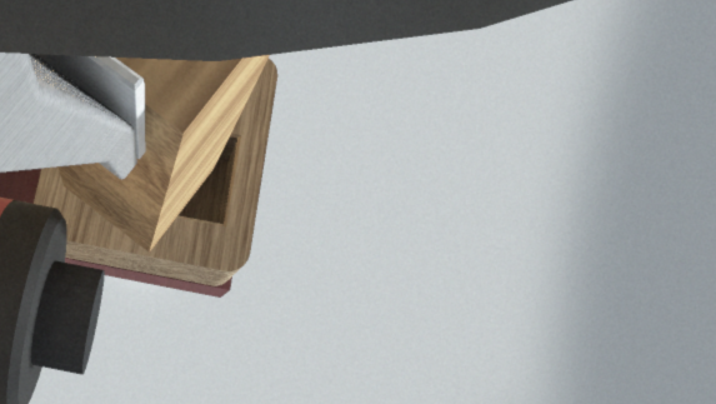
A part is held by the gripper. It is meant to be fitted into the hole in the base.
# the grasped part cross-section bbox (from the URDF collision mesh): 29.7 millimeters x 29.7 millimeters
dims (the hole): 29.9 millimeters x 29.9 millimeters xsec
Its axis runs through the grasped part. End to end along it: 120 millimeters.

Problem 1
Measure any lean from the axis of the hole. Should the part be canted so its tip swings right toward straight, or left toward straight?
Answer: Right

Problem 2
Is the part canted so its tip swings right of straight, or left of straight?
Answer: Left

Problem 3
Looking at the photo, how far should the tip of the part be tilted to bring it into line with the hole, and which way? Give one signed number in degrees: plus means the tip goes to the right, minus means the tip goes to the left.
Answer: 2°

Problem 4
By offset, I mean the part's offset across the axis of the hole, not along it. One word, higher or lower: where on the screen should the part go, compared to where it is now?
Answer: higher

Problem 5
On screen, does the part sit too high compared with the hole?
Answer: No

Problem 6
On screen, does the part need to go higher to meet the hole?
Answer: Yes

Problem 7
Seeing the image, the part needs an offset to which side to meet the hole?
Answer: The right

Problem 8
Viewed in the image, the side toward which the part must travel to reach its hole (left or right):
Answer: Right

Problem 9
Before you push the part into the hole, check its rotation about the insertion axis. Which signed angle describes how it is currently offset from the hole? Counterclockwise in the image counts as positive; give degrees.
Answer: -27°
